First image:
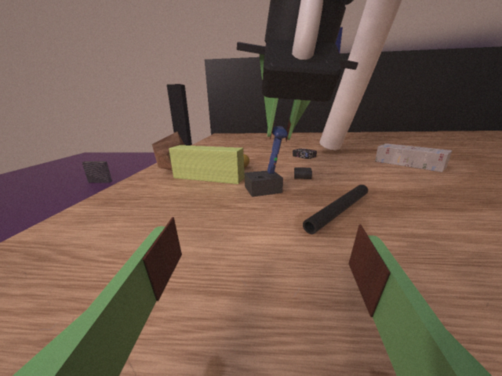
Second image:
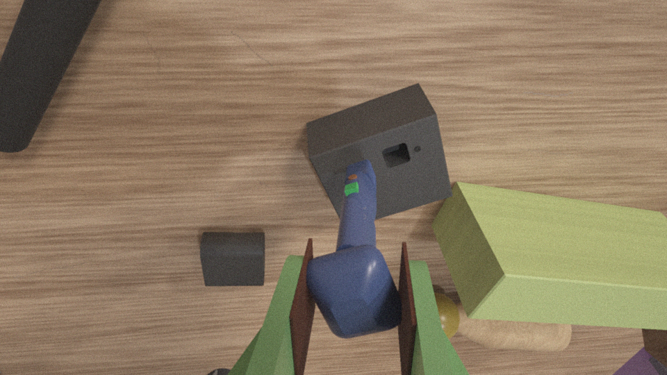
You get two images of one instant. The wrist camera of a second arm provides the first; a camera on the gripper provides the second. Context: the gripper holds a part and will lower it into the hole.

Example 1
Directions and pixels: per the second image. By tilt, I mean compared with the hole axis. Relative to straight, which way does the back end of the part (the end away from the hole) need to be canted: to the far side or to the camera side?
Far side

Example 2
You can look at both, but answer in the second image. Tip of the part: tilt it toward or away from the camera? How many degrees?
Toward, 15°

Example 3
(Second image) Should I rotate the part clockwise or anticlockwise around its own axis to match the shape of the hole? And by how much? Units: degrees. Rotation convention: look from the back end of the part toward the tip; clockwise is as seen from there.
2 degrees clockwise

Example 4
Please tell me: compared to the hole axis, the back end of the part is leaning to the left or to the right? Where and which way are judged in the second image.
left

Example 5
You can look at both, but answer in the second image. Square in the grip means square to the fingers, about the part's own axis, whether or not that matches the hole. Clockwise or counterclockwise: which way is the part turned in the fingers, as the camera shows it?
counterclockwise

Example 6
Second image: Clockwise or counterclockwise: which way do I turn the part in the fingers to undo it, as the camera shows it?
clockwise
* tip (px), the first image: (270, 172)
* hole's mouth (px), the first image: (260, 177)
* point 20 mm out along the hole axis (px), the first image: (260, 161)
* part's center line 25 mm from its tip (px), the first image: (274, 154)
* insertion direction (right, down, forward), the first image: [0.02, 0.93, 0.36]
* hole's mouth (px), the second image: (396, 155)
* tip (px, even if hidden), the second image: (361, 170)
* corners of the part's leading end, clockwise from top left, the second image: (349, 165), (367, 159), (373, 175), (356, 181)
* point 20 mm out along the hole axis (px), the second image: (411, 198)
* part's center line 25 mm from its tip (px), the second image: (359, 214)
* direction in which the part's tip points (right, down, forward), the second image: [0.09, -0.46, 0.89]
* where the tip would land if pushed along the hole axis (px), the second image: (359, 159)
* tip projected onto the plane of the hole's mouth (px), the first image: (270, 177)
